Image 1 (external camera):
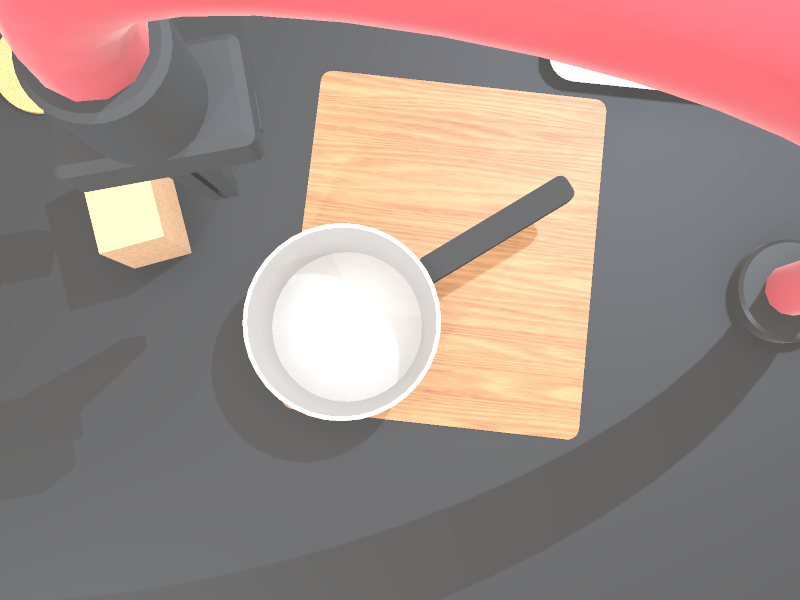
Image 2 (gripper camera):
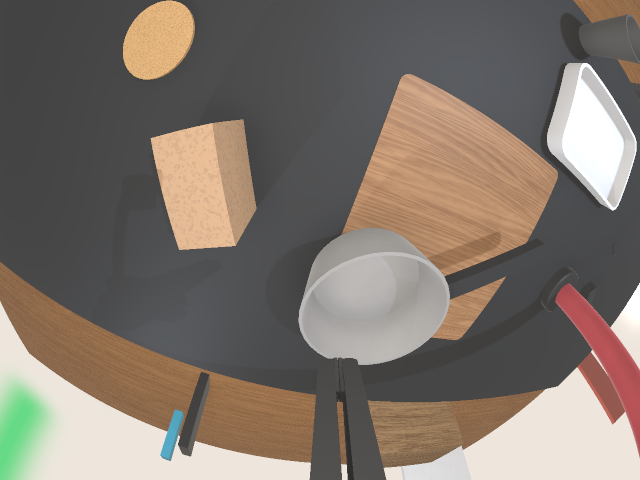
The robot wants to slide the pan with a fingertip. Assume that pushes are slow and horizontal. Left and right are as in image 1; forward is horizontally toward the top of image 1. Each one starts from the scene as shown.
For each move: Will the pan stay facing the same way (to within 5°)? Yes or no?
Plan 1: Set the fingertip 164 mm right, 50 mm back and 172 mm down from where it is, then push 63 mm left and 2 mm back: No
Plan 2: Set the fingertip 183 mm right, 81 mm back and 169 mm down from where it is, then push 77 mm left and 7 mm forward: Yes
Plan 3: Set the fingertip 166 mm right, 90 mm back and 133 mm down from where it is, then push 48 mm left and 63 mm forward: No
